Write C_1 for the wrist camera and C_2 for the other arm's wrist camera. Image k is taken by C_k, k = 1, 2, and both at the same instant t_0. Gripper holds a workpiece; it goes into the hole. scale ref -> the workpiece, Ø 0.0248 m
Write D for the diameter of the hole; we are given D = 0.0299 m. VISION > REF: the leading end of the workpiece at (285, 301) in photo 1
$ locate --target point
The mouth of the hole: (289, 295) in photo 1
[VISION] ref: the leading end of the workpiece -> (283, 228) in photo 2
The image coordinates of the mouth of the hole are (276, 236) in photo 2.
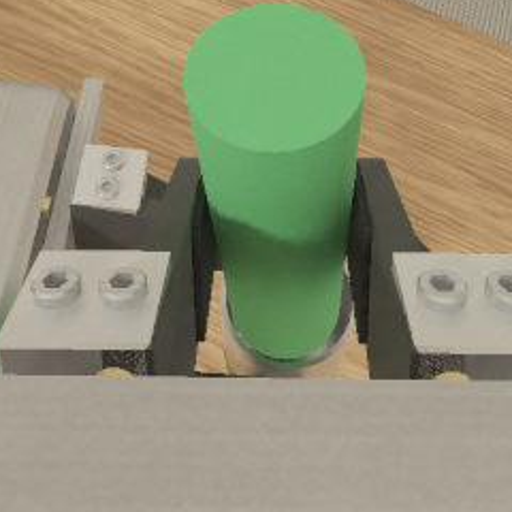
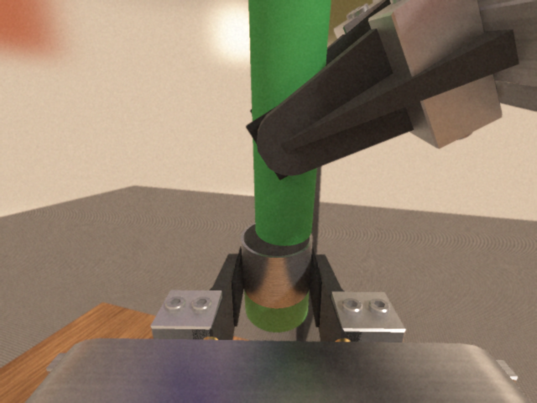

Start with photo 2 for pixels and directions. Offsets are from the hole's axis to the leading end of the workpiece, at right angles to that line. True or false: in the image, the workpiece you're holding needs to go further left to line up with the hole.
True
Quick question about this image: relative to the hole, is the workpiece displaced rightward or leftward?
It's displaced rightward.
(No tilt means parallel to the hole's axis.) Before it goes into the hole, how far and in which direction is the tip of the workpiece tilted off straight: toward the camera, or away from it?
3° away from the camera
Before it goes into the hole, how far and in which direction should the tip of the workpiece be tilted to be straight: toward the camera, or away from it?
3° toward the camera
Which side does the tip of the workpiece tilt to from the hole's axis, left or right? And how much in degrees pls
1° left
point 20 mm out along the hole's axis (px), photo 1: (293, 261)
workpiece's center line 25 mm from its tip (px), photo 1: (282, 257)
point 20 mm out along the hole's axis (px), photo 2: (276, 196)
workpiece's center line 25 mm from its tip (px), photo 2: (284, 176)
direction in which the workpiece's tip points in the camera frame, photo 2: [0.00, 0.87, 0.49]
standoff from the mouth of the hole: 4.7 mm
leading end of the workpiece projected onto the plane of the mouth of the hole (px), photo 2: (283, 237)
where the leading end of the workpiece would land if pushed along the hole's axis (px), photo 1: (284, 308)
